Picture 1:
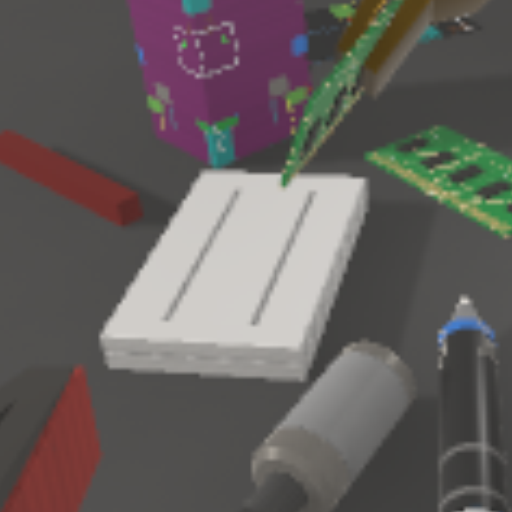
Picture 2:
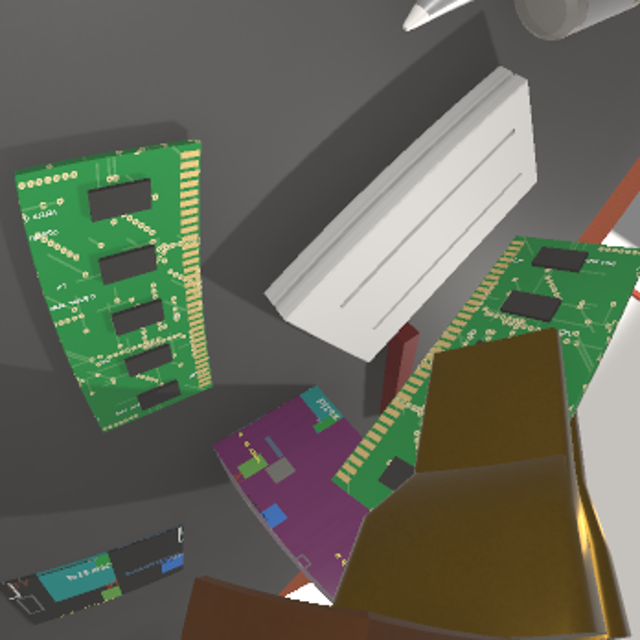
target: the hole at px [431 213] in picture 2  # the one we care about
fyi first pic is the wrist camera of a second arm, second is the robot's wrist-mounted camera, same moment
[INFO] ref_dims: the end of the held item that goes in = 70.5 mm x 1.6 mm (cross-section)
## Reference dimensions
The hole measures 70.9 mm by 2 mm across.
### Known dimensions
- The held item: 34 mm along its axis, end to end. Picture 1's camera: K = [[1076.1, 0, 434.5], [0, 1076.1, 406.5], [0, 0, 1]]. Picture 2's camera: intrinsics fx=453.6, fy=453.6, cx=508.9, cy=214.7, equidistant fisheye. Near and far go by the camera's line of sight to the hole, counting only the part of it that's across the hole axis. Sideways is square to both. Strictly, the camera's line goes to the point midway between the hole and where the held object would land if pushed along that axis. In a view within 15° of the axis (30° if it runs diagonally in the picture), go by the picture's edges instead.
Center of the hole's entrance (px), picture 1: (285, 252)
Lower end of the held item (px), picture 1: (343, 111)
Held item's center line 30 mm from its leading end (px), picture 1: (373, 34)
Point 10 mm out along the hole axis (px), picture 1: (281, 222)
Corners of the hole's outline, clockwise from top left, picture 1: (309, 193), (315, 193), (257, 323), (250, 322)
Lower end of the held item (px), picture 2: (435, 346)
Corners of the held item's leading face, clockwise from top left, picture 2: (512, 239), (514, 244), (339, 477), (334, 473)
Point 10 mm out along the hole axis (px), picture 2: (456, 233)
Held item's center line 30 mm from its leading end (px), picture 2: (561, 385)
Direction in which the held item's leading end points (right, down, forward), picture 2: [-0.81, -0.06, 0.58]
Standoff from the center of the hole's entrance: 31.5 mm
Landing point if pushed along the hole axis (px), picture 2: (345, 258)
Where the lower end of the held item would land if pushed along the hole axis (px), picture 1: (351, 210)

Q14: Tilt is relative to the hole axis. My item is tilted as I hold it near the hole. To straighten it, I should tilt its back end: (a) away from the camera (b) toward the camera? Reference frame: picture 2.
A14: a

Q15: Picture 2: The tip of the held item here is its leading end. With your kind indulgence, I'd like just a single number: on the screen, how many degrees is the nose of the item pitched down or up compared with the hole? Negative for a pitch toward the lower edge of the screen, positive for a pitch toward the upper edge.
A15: -20.6°

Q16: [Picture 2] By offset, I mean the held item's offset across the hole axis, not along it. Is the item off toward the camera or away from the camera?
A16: toward the camera

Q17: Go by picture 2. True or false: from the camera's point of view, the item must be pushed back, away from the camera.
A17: True

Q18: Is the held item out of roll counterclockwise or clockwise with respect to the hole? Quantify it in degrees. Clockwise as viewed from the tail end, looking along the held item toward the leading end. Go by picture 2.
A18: Clockwise, 15.1°

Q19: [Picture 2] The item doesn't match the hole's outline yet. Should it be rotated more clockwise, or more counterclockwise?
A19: It should be rotated more counterclockwise.
